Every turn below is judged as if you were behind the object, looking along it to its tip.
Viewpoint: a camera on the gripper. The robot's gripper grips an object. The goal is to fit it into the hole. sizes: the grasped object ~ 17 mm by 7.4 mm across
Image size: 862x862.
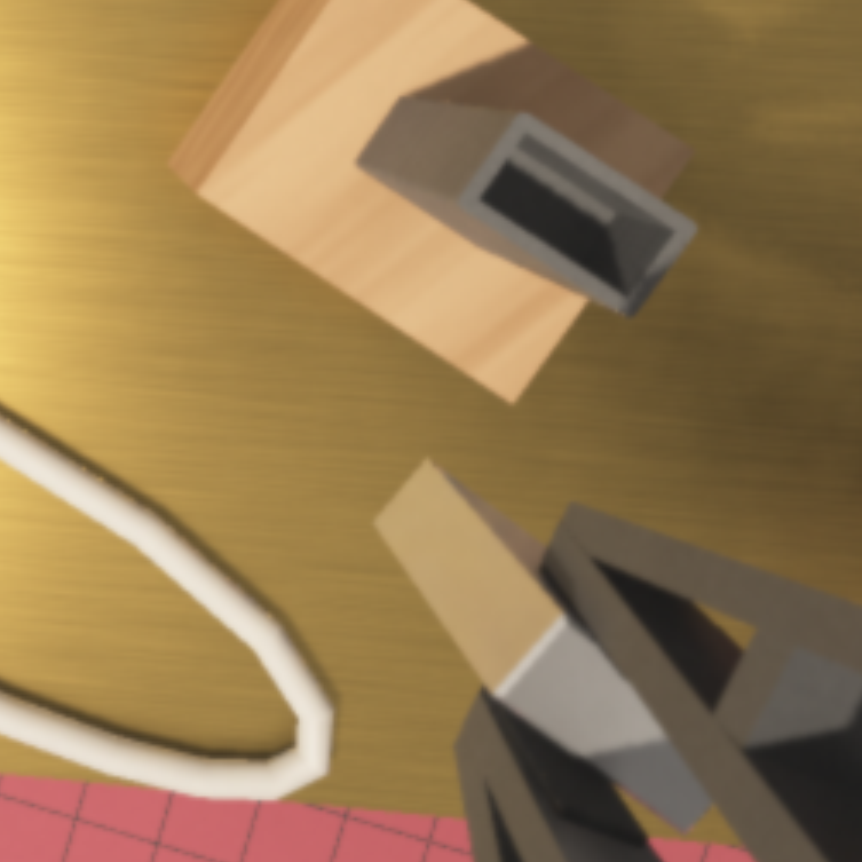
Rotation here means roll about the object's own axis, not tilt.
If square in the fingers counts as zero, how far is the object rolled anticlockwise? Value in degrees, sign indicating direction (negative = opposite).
-17
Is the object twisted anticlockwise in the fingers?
No
